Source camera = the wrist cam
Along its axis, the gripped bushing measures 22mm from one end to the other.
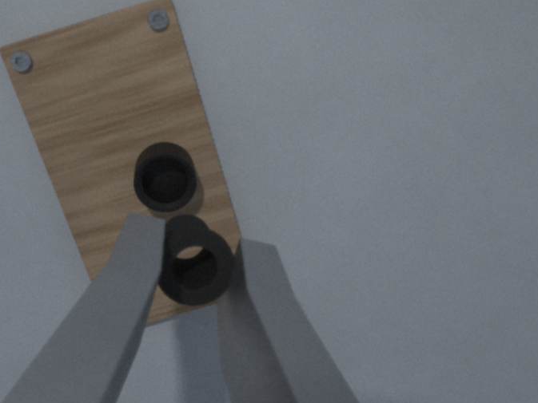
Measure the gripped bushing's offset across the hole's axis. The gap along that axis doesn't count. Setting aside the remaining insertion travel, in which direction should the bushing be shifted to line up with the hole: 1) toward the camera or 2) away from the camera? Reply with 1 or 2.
1
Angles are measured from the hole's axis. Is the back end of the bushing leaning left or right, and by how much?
Right, 4.2°
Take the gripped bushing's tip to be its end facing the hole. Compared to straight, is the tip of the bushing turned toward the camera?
No
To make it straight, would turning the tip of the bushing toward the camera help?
Yes
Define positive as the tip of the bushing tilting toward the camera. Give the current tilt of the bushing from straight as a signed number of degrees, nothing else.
-6.8
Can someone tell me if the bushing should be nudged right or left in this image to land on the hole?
It should be nudged left.
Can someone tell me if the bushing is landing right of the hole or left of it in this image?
It's landing right of it.
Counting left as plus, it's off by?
-5 mm
